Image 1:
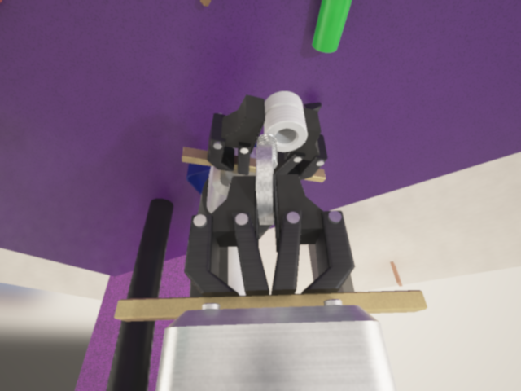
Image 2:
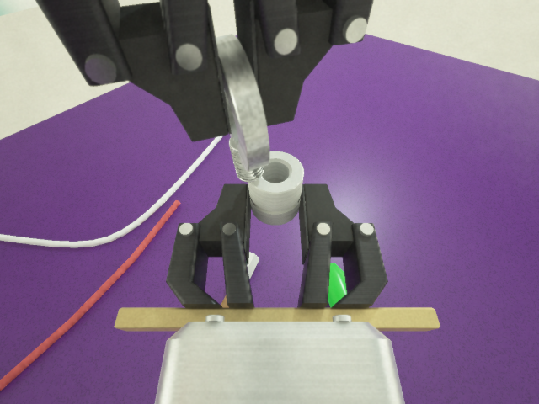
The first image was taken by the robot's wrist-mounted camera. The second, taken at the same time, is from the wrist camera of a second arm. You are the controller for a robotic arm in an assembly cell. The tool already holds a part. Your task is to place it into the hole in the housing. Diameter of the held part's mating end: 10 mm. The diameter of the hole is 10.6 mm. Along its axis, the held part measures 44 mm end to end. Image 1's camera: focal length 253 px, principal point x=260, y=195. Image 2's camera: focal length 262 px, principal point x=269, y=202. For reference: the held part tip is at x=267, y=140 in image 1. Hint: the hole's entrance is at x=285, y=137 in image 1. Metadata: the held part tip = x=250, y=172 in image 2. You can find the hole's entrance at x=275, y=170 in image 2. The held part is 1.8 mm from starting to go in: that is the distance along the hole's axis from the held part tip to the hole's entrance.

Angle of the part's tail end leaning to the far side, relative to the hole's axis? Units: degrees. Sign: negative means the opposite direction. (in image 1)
-1
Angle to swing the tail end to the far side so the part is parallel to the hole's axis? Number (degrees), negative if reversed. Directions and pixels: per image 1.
1
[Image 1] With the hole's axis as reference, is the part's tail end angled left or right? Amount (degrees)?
Left, 3°
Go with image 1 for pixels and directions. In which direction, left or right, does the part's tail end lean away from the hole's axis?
Left
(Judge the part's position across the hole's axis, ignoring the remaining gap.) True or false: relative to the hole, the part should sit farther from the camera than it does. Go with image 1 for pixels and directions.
True
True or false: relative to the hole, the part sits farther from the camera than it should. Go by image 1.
False
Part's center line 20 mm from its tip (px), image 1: x=266, y=172
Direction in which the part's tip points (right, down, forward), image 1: [0.03, -0.84, 0.54]
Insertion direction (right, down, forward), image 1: [-0.03, -0.85, 0.53]
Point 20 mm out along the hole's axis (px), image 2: x=275, y=126
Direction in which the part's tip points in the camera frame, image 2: [0.07, 0.57, 0.82]
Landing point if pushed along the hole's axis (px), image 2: x=250, y=175
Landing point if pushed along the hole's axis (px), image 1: x=266, y=137
